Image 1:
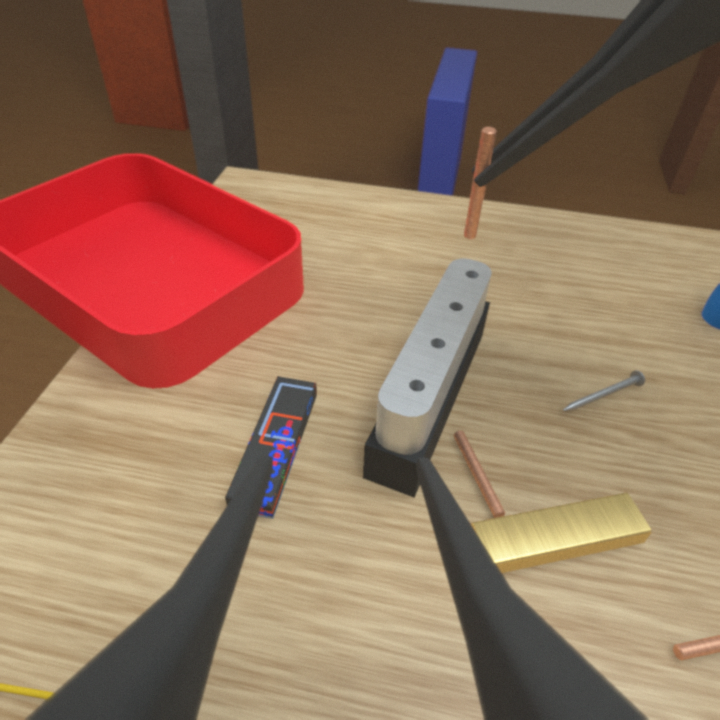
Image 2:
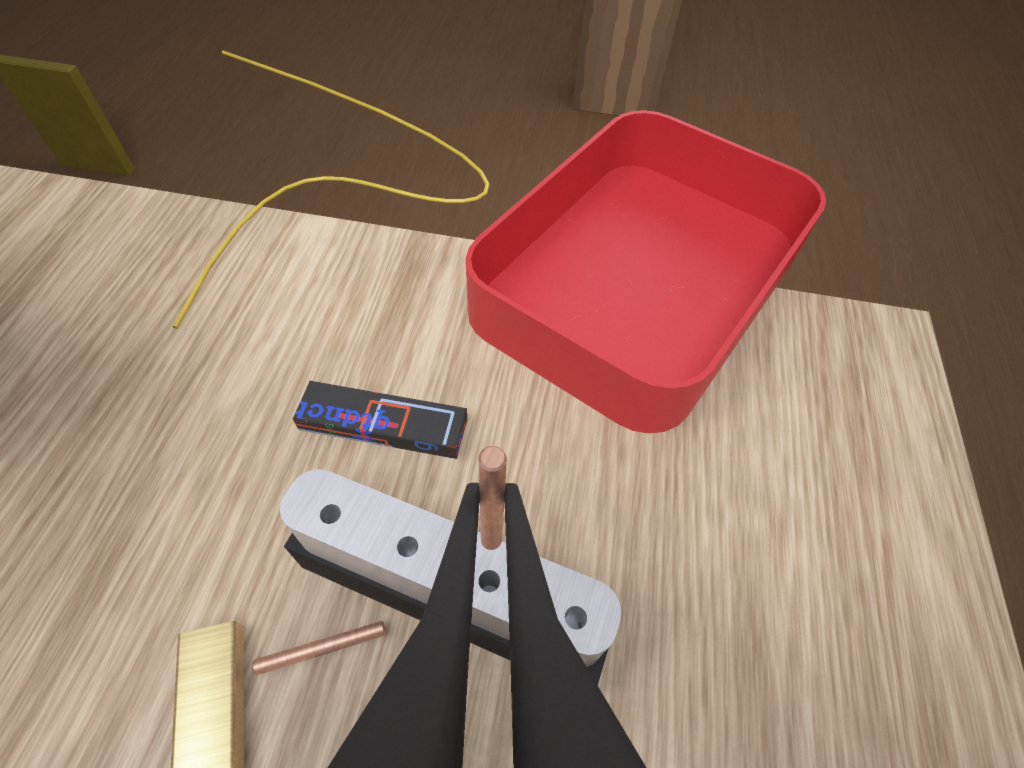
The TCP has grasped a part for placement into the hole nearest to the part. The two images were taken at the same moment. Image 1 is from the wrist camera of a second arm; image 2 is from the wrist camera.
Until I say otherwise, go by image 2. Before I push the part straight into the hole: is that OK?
Yes. It's lined up and straight, so slide it straight in.

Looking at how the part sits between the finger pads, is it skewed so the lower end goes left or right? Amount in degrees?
0°
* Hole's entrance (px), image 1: (456, 306)
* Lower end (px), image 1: (469, 236)
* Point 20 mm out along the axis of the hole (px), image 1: (462, 271)
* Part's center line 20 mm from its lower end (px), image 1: (477, 193)
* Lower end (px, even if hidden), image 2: (491, 540)
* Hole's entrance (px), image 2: (489, 581)
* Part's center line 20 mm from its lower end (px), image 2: (491, 509)
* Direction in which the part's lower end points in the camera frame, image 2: [-0.03, 0.55, 0.83]
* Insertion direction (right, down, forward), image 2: [-0.03, 0.55, 0.83]
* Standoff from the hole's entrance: 37.6 mm
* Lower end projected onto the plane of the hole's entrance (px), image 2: (490, 582)
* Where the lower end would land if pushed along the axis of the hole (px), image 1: (457, 306)

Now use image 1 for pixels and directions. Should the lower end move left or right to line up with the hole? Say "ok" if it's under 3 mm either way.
ok
